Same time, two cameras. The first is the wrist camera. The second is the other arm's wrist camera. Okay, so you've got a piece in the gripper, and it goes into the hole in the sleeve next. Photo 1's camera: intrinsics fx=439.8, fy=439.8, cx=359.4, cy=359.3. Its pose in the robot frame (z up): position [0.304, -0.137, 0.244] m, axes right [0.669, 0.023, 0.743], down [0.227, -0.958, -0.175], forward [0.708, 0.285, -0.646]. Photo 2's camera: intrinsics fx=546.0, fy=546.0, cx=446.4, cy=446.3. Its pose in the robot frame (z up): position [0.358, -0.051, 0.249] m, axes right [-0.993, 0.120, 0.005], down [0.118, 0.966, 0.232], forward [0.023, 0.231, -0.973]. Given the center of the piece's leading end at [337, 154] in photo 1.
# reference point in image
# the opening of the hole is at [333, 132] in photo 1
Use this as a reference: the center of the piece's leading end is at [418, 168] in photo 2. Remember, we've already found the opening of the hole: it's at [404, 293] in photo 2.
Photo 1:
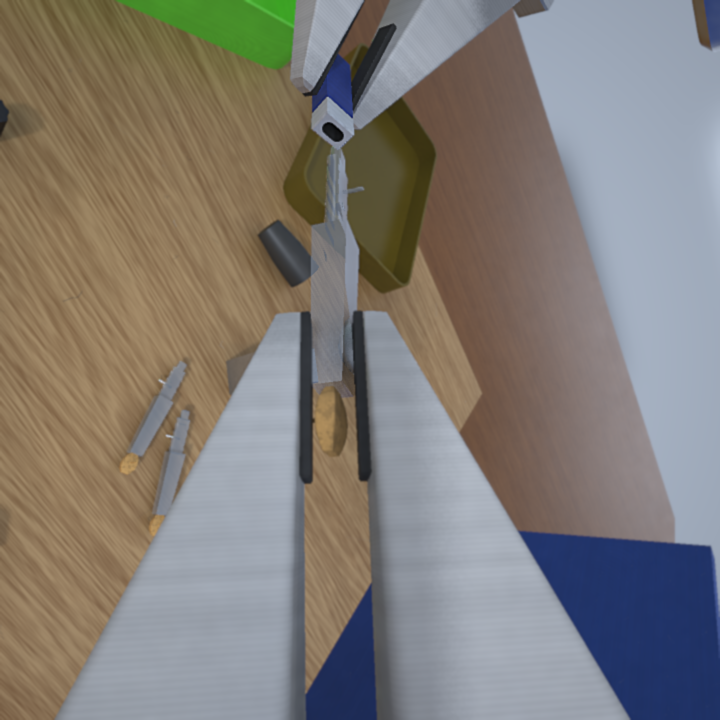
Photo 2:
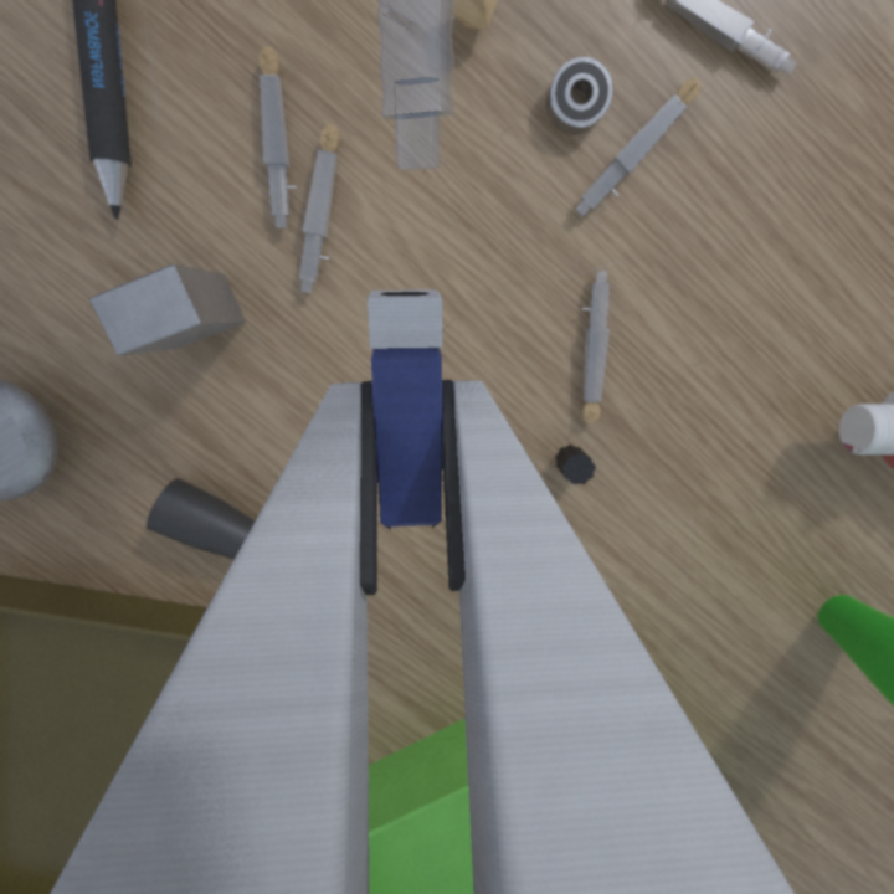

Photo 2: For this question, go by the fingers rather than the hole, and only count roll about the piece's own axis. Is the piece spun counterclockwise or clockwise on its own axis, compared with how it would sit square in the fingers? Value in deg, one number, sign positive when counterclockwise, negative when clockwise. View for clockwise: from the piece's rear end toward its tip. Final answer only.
17.6
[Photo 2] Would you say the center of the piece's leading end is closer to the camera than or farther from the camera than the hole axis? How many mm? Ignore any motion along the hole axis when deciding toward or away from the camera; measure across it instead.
3.3 mm closer
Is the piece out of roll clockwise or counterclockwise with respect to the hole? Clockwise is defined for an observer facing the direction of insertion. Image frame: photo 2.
clockwise
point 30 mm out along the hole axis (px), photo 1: [335, 220]
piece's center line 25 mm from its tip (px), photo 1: [335, 241]
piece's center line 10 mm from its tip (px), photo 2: [416, 56]
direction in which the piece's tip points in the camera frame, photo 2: [0.00, 0.93, 0.37]
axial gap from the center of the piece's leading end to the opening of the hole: 13.5 mm
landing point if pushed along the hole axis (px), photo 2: [420, 298]
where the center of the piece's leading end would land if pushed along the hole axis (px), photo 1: [336, 117]
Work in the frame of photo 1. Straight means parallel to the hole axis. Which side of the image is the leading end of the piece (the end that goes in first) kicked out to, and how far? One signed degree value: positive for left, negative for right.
-2.0°
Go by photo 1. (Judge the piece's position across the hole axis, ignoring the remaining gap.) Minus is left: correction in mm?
-1.0 mm
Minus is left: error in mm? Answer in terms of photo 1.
1.0 mm
